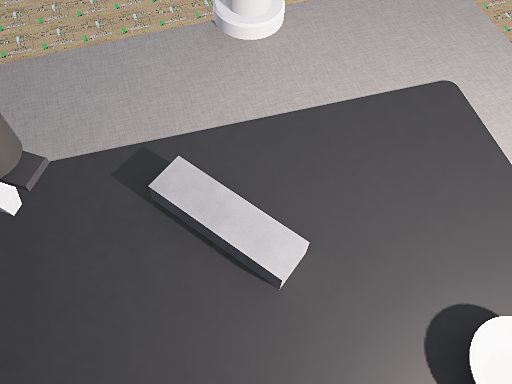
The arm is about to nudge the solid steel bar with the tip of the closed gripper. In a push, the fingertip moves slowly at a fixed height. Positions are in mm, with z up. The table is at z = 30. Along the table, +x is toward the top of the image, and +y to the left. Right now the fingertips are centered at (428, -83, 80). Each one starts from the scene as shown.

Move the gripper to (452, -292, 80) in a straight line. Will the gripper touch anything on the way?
No

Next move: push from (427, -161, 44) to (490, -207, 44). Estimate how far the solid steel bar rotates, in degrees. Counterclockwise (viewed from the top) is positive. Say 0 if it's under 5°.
-23

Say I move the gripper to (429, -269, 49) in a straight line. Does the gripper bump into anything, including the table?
Yes.

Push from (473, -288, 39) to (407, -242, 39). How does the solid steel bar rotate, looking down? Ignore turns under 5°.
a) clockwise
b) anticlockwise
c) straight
a

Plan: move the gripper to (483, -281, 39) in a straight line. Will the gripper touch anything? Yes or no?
Yes

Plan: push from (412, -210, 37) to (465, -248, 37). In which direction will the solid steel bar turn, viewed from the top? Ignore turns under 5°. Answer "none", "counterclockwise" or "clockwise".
clockwise

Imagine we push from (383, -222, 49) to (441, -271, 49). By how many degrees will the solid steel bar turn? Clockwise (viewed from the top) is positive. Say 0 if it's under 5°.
-26

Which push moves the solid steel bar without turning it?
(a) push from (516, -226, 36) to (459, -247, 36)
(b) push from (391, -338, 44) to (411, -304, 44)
(b)

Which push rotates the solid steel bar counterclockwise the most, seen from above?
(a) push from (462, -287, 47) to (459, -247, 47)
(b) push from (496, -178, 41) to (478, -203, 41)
(a)

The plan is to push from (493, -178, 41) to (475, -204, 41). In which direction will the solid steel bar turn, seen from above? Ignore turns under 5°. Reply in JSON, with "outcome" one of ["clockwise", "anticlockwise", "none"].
{"outcome": "none"}

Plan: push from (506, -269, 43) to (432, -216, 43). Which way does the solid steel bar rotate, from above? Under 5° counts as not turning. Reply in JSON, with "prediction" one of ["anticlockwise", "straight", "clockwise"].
{"prediction": "anticlockwise"}

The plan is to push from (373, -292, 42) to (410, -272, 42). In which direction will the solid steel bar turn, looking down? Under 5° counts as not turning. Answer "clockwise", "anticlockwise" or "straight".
anticlockwise
